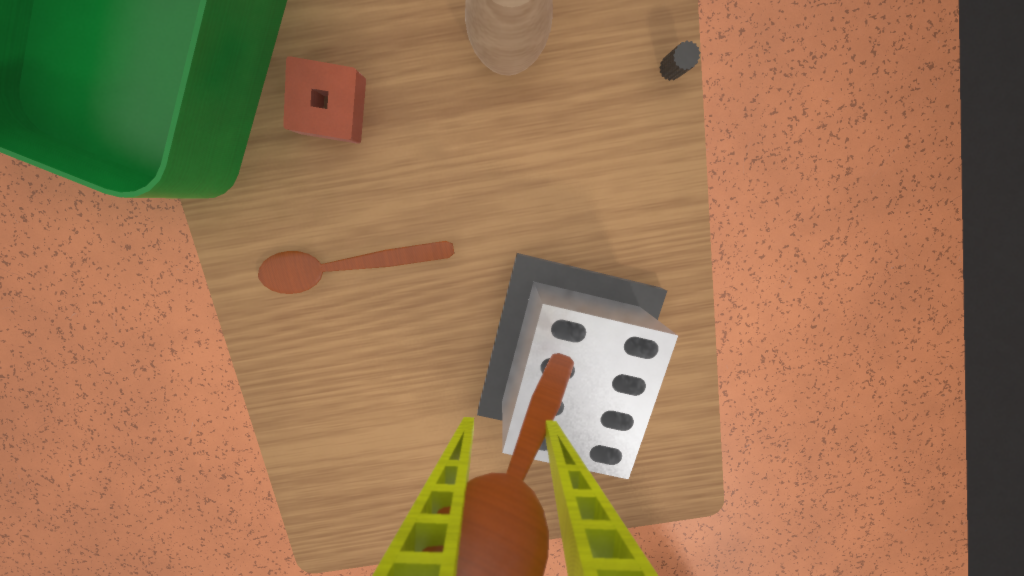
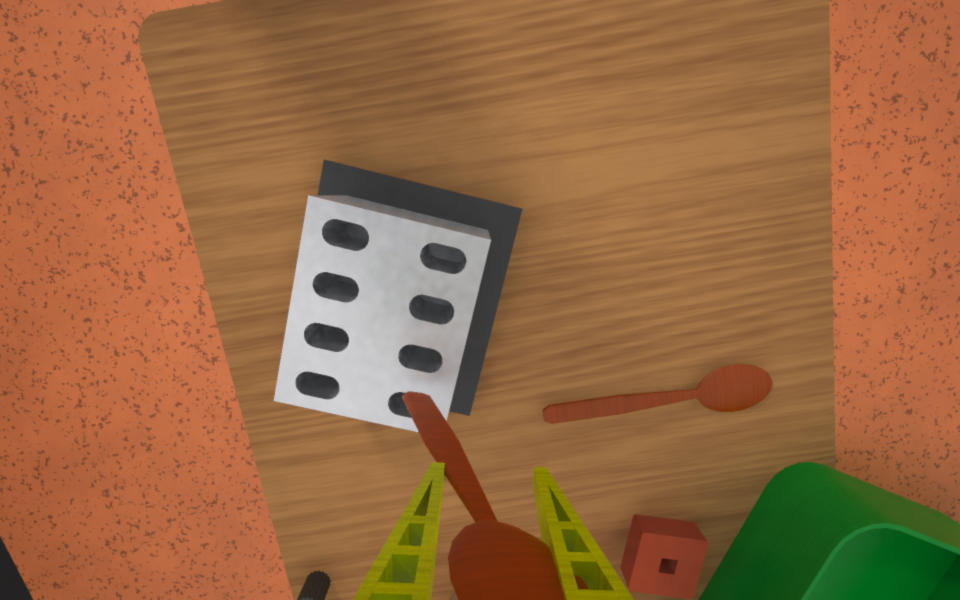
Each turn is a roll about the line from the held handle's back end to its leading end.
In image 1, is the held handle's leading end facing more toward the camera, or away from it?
away
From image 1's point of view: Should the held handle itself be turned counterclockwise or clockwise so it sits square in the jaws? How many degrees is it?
counterclockwise, 11°
